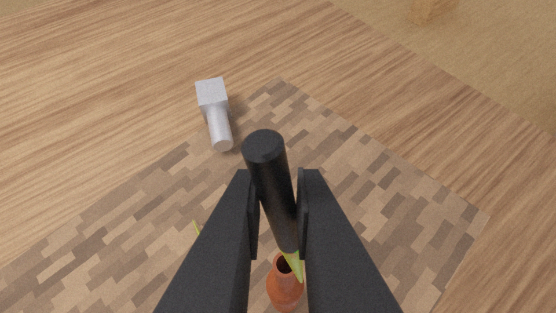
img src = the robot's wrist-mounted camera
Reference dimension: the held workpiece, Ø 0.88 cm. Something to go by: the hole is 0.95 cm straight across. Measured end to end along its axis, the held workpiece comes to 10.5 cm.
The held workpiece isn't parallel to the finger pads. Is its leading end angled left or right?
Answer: right
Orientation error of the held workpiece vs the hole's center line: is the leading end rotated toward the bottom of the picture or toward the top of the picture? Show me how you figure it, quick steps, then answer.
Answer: Leading end at [301, 281]
50 mm back along its center line: [290, 244]
If it were straight, that would be at [308, 258]
The difference has a component of 14.8 px toward the top of the picture
At about 2.97 px/mm, that's 14.8 / 2.97 = 5.0 mm
Its rear end leans asin(5.0 / 50) = 6° that way, so its leading end points toward the bottom of the picture
Answer: down
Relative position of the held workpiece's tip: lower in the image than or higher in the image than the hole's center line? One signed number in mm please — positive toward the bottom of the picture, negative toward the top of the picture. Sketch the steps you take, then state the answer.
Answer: Leading end at [301, 281], hole at [285, 263]
Gap along the axis ≈ 1.2 mm
Pushed straight in, it lands at [300, 281]
Its miss has a component of 17.6 px toward the bottom of the picture
Scale that way ≈ 2.11 px/mm
Offset = 17.6 / 2.11 = 8.3 mm
Answer: 8.3
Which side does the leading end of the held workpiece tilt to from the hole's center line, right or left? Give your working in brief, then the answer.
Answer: Leading end at [301, 281]
50 mm back along its center line: [290, 244]
If it were straight, that would be at [308, 258]
The difference has a component of 17.6 px left
At about 2.88 px/mm, that's 17.6 / 2.88 = 6.1 mm
Its rear end leans asin(6.1 / 50) = 7° that way, so its leading end points right
Answer: right
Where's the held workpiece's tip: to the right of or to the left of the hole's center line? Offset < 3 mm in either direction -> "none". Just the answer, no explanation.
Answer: right
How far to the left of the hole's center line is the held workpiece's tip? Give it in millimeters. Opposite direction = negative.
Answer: -7.6
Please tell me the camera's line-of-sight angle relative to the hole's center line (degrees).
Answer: 11
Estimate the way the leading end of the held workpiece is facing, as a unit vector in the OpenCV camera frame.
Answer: [0.14, 0.62, 0.78]
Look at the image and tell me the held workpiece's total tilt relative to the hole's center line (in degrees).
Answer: 9
